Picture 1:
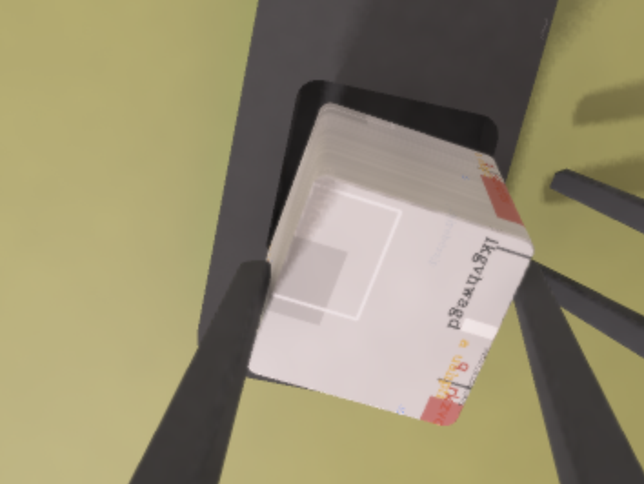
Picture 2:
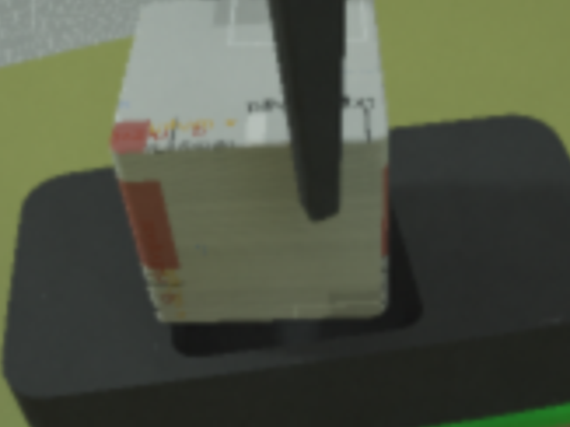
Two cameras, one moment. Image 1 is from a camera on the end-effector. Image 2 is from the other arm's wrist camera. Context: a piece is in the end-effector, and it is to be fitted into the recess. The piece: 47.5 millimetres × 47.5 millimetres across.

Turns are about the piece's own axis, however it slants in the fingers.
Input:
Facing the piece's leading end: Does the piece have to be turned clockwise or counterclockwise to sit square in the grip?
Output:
Clockwise
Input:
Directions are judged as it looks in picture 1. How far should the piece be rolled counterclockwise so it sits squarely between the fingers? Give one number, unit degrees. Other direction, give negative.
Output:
20.4
